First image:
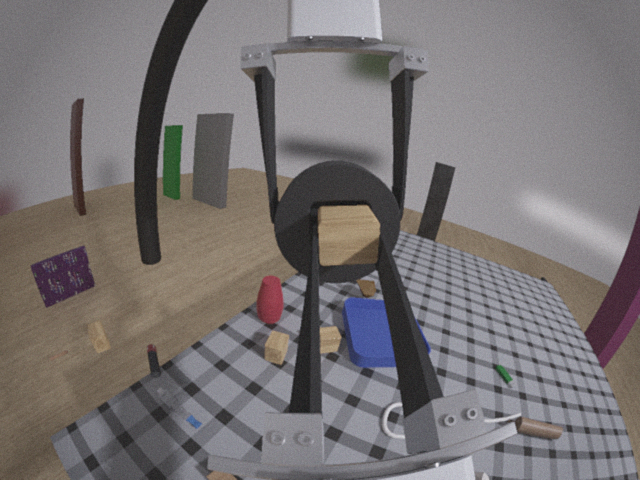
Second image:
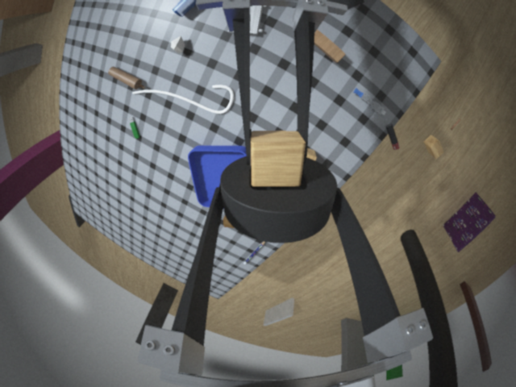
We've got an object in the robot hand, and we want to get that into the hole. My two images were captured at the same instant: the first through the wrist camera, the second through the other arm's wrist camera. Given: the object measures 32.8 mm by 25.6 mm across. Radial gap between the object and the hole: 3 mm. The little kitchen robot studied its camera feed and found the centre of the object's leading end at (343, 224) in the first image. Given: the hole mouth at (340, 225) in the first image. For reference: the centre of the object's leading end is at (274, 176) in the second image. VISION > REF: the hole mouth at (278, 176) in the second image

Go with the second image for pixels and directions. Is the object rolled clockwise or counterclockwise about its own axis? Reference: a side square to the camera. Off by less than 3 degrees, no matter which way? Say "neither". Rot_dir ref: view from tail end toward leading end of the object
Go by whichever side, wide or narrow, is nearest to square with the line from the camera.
counterclockwise
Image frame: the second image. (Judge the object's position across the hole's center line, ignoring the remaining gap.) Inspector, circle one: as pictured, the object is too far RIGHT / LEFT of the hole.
Left
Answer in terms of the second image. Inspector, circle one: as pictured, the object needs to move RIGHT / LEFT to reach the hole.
Right
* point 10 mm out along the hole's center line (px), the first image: (341, 230)
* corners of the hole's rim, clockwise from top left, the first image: (309, 202), (370, 201), (368, 245), (311, 247)
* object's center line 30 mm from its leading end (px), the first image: (349, 244)
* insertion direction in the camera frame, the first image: [-0.01, -0.40, 0.91]
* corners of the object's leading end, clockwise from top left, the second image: (252, 168), (294, 168), (301, 186), (251, 186)
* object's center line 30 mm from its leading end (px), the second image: (276, 136)
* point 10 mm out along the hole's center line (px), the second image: (278, 164)
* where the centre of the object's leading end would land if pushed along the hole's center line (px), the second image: (274, 177)
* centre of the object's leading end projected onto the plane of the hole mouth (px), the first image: (343, 224)
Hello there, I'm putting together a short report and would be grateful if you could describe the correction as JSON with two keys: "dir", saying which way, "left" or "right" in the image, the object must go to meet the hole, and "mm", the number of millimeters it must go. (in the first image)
{"dir": "left", "mm": 2.3}
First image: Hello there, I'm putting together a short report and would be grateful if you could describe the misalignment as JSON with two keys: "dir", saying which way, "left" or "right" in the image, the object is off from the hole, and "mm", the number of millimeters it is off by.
{"dir": "right", "mm": 2.3}
